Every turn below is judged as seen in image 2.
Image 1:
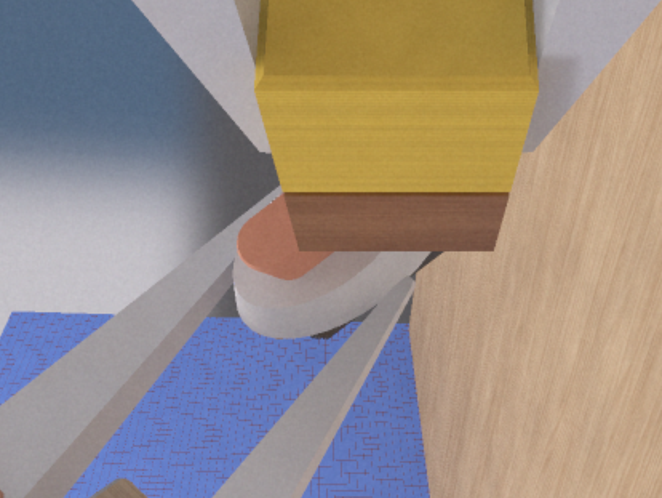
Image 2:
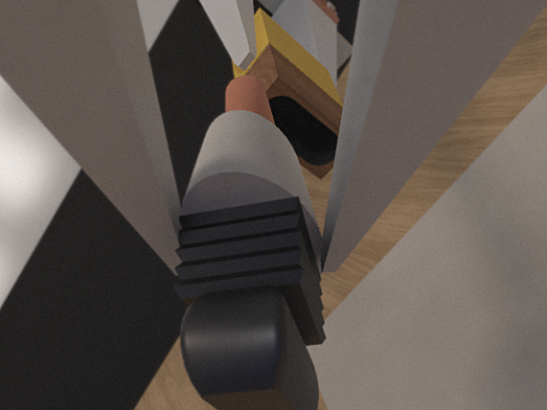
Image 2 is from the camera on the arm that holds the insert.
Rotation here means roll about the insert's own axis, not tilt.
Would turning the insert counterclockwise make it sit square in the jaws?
no
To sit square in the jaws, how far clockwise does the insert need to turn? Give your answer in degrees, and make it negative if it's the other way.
13
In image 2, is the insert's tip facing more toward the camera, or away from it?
away
